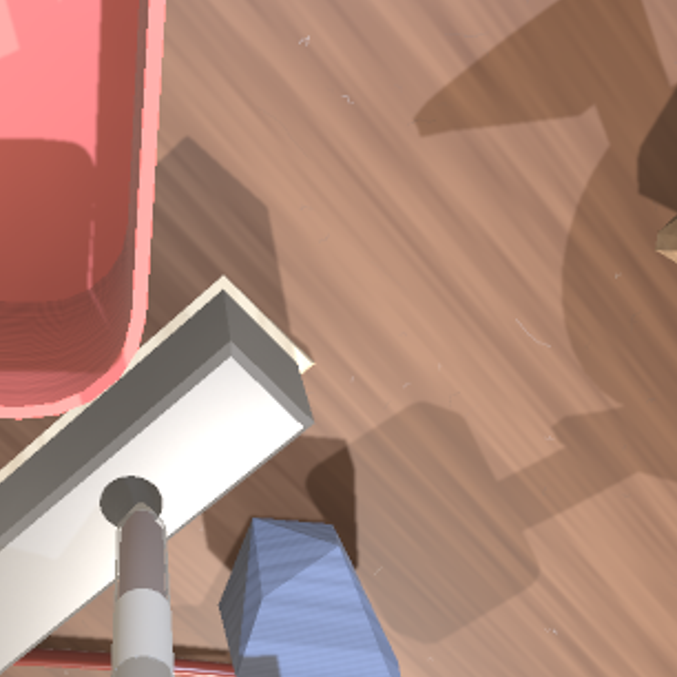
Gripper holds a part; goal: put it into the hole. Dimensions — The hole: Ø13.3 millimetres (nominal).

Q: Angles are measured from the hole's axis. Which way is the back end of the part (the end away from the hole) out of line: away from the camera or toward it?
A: Toward it
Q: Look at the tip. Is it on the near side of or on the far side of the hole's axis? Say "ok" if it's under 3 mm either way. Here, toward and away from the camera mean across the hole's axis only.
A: Near side
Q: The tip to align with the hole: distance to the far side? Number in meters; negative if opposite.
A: 0.0059
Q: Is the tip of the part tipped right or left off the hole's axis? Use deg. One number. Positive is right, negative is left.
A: -2
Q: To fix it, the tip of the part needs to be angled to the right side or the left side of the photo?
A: It needs to be angled to the right side.
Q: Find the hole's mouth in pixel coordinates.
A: (131, 503)
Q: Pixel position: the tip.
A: (141, 507)
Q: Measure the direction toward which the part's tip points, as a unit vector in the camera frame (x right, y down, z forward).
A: [-0.02, -0.29, 0.96]
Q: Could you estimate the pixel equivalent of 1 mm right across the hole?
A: 4.8
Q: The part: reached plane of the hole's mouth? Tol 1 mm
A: No
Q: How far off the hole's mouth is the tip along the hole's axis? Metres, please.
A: 0.0101 m
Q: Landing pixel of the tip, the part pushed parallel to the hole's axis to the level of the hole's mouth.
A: (142, 479)
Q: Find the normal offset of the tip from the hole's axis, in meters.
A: 0.0063 m
